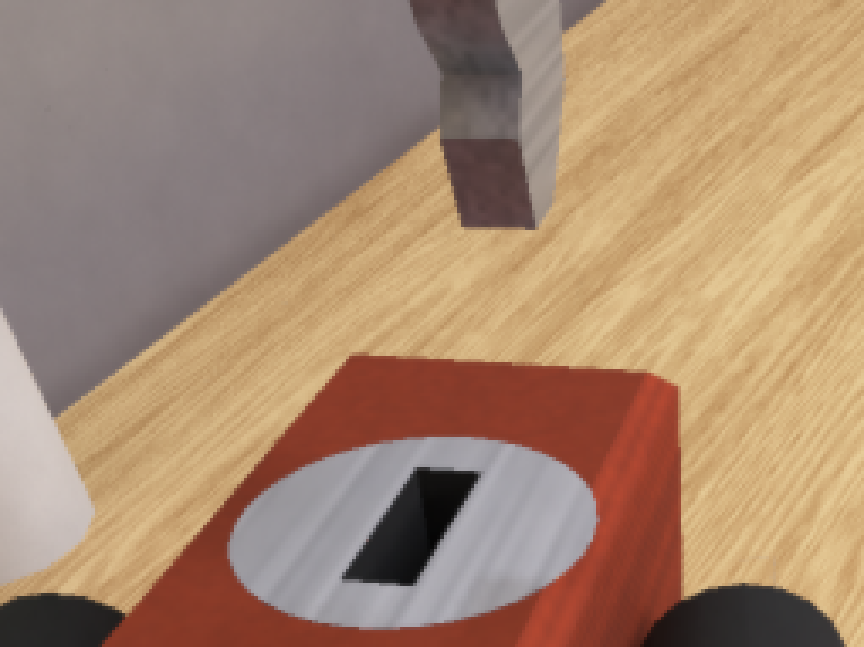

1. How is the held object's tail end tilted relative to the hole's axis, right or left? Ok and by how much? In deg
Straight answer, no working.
0°
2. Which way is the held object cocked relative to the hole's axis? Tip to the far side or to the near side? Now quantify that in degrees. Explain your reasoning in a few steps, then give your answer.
If it were straight, the held object would be seen about 71° from end-on
It's seen about 71° from end-on
Its tail end leans 71 - 71 = 0°
Final answer: 0°
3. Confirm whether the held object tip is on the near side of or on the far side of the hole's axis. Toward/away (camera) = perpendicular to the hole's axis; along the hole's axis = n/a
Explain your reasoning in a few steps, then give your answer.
Tip at (508, 215), hole at (415, 524)
Gap along the axis ≈ 11.6 mm
Pushed straight in, it lands at (539, 526)
Its miss has a component of 16.4 px to the near side
Scale that way ≈ 13.33 px/mm
Offset = 16.4 / 13.33 = 1.2 mm
Final answer: Near side
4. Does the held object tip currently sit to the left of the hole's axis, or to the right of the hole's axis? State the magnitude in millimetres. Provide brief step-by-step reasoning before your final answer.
Tip at (508, 215), hole at (415, 524)
Gap along the axis ≈ 11.6 mm
Pushed straight in, it lands at (539, 526)
Its miss has a component of 122.7 px right
Scale that way ≈ 26.15 px/mm
Offset = 122.7 / 26.15 = 4.7 mm
Final answer: Right, 4.7 mm
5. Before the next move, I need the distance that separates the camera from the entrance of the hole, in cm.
5.5 cm
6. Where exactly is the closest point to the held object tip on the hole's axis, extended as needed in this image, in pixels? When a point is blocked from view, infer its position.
(363, 215)
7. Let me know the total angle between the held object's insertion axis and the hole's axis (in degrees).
0°
